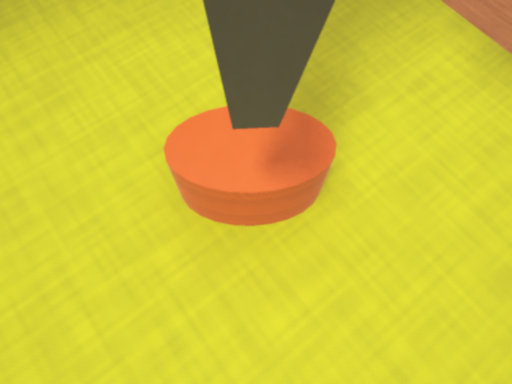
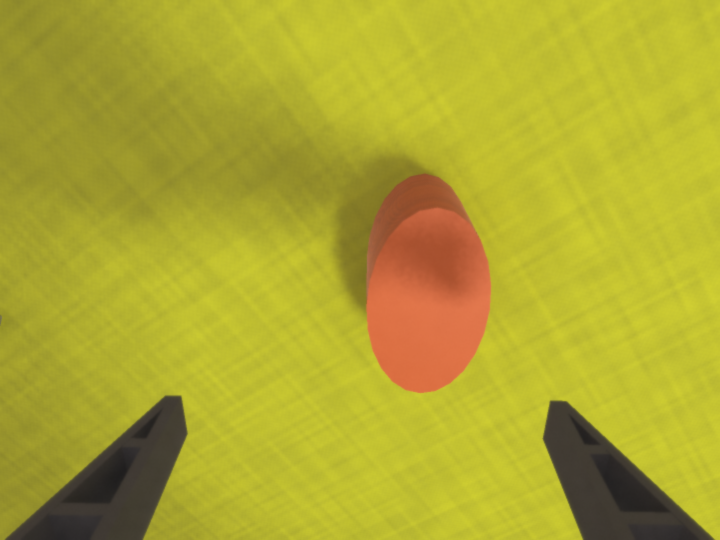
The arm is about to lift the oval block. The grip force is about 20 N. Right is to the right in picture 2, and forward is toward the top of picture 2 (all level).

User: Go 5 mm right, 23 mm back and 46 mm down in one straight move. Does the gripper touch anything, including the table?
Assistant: No
